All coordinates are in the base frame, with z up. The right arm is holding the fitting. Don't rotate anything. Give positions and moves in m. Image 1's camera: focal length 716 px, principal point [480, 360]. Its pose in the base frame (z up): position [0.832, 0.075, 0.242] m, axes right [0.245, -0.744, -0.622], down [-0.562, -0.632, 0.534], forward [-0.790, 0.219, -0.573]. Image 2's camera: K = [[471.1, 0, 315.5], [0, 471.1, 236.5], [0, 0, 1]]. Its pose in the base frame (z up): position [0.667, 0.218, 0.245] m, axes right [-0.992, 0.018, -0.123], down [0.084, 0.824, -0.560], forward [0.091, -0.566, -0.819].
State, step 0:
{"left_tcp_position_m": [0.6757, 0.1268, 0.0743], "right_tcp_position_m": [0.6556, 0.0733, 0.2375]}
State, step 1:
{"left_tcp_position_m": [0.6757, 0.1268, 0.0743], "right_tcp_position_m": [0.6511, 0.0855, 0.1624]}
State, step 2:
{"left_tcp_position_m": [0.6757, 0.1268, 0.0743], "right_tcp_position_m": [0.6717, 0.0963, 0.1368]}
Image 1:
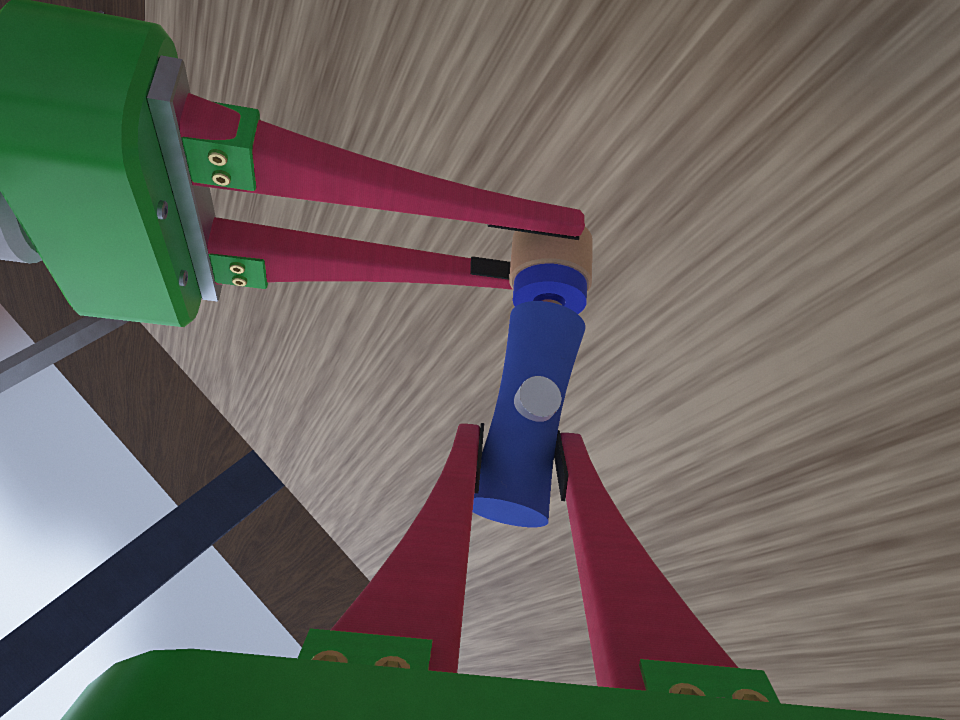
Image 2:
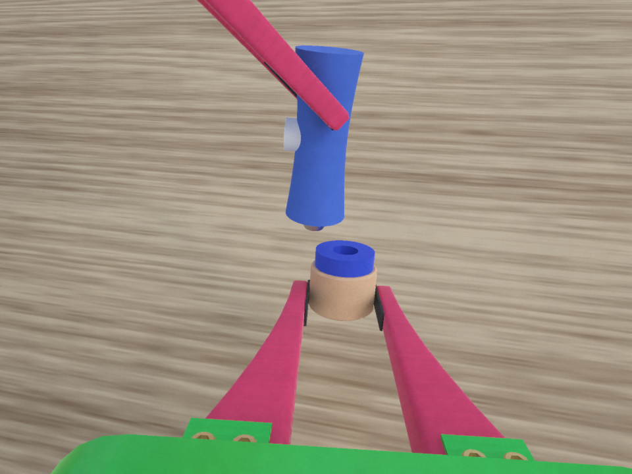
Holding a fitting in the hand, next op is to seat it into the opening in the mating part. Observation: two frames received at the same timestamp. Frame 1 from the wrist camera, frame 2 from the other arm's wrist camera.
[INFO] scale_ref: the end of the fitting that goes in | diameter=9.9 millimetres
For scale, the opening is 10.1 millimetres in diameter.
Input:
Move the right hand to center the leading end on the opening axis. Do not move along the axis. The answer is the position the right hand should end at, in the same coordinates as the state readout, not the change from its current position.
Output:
[0.6594, 0.0949, 0.1332]
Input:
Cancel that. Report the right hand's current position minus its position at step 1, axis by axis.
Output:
[0.0206, 0.0108, -0.0256]
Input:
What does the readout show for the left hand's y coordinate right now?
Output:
0.1268
